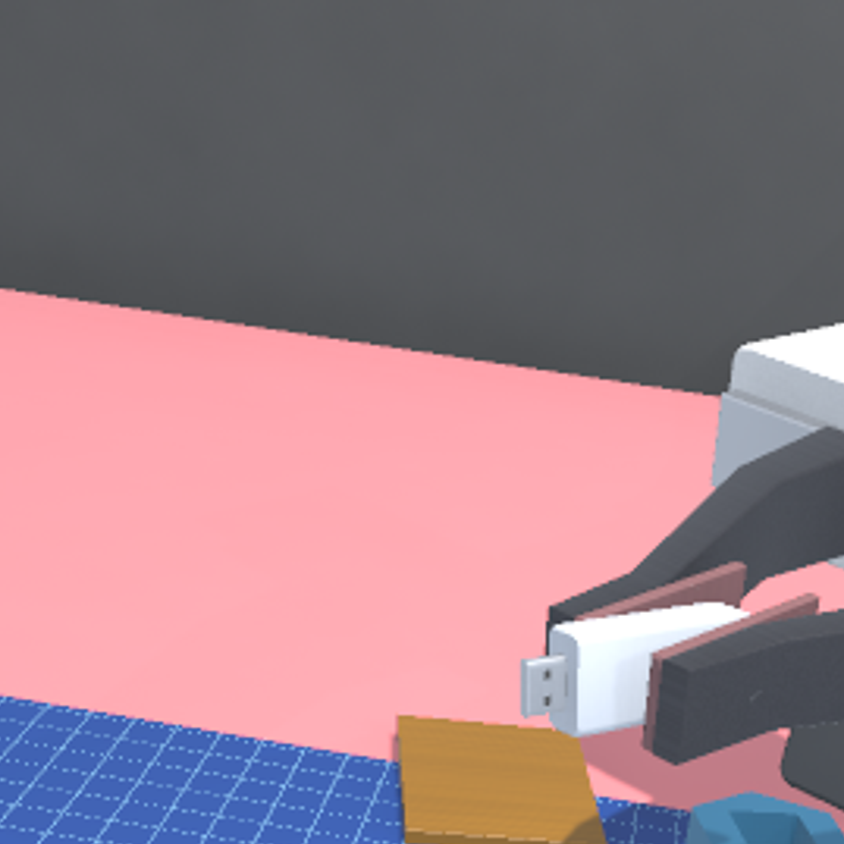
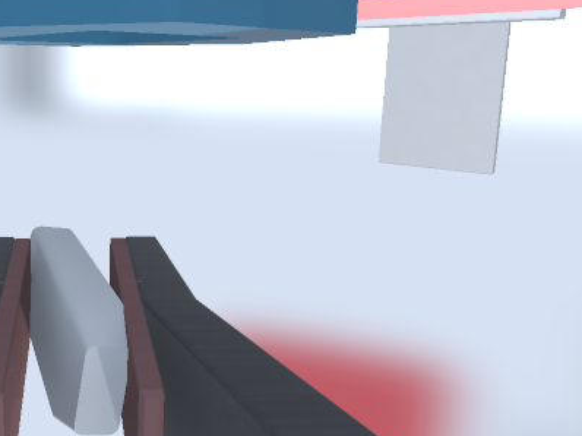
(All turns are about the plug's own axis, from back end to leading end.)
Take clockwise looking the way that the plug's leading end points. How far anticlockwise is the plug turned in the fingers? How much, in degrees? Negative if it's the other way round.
-8.6

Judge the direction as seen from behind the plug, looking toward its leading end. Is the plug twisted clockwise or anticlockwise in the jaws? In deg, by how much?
Clockwise, 8.6 degrees

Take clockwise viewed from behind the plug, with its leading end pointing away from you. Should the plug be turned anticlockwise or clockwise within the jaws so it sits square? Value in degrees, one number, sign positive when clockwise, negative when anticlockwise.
-8.6
